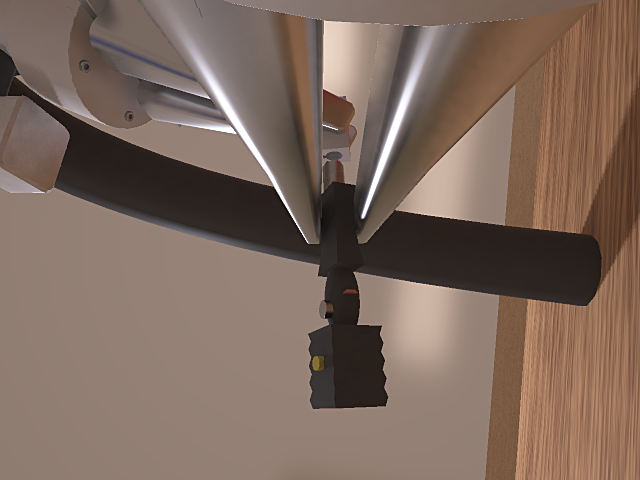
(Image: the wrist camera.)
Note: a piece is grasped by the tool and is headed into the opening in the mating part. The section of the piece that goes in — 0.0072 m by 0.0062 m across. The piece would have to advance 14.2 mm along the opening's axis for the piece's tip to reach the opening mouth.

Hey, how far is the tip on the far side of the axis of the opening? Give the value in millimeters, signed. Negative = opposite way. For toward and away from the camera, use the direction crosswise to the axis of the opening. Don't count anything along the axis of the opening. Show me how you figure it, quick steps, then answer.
Tip at (334,163), opening at (334,156)
Gap along the axis ≈ 14.2 mm
Pushed straight in, it lands at (332,128)
Its miss has a component of 27.8 px nearer to the camera
Scale that way ≈ 1.52 px/mm
Offset = 27.8 / 1.52 = 18.3 mm
So: -18.3
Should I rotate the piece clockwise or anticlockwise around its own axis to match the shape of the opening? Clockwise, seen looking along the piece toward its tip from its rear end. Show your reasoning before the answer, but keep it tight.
Across its tip, its midline runs from (327,162) to (341,164)
Matched to the opening, that would run from (326,164) to (342,162)
So it's rolled about 30° clockwise
So: Anticlockwise
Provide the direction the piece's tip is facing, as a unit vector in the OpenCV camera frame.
[-0.04, -0.93, 0.35]
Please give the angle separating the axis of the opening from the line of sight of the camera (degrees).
58 degrees
